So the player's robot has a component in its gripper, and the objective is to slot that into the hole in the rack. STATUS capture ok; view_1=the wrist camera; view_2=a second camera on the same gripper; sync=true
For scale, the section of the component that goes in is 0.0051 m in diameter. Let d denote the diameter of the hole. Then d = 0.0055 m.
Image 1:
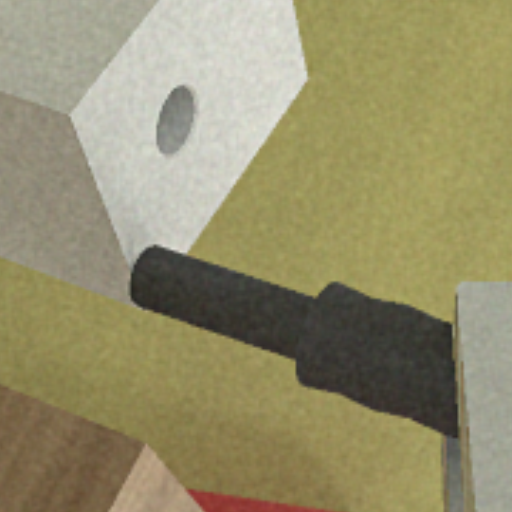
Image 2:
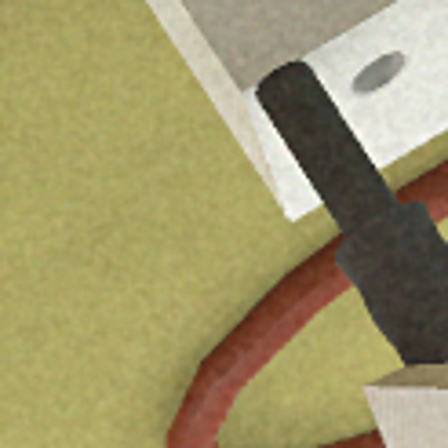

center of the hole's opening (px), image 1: [177, 122]
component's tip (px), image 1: [146, 275]
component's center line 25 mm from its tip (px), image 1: [431, 371]
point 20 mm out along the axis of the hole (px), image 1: [407, 198]
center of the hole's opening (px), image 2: [379, 74]
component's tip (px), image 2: [281, 80]
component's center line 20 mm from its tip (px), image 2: [409, 278]
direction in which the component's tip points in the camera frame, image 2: [-0.53, -0.81, 0.25]
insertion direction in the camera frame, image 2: [-0.54, -0.80, 0.28]
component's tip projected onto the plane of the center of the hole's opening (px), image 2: [280, 78]
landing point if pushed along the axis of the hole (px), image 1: [143, 274]
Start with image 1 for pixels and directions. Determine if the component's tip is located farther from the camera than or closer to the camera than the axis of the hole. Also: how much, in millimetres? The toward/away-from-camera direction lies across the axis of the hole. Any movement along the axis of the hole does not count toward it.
farther, 2.1 mm
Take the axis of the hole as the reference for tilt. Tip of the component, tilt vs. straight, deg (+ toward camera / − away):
2°
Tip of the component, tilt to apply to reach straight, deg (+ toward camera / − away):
-2°
